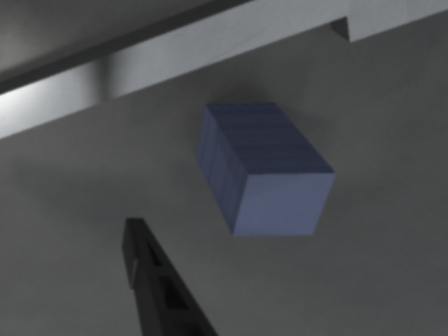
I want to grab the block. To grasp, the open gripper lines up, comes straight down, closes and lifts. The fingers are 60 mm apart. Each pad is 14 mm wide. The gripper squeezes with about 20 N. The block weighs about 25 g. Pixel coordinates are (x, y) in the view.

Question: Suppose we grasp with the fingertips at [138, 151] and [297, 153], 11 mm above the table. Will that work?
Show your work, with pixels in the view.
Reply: Way in: clear.
The fingers overlap it by 28 mm from their tips.
Width at the pads: 26 mm
Once gripped, the pads press on it head-on.
Weight: about 25 g
Center of mass: [255, 165], 1 mm horizontally from the middle of where it's gripped
The pads can hold that.
Answer: Yes
